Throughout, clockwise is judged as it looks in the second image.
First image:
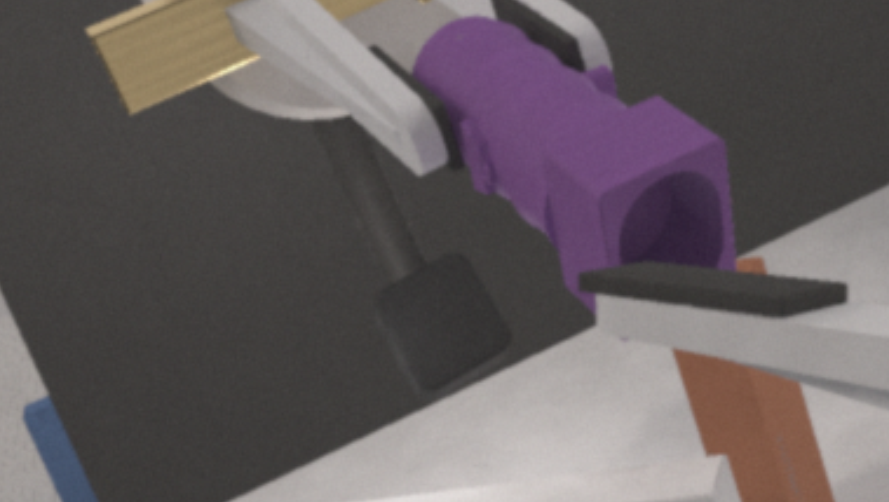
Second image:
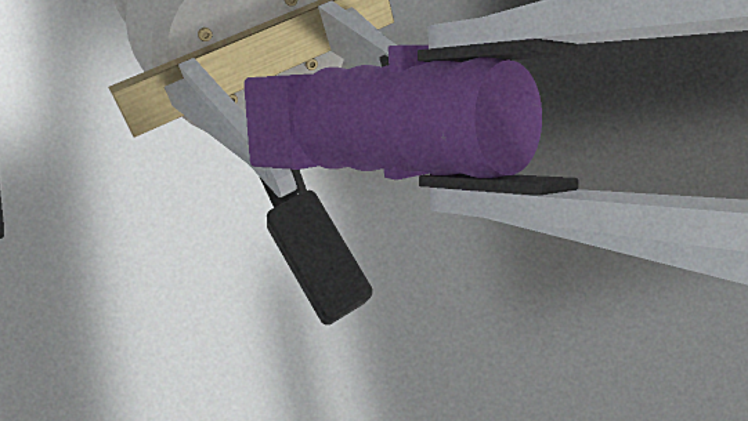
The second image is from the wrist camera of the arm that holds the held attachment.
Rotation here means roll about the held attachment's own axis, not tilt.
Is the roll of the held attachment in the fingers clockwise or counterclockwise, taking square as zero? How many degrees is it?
4° counterclockwise
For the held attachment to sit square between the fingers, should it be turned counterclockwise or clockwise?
clockwise
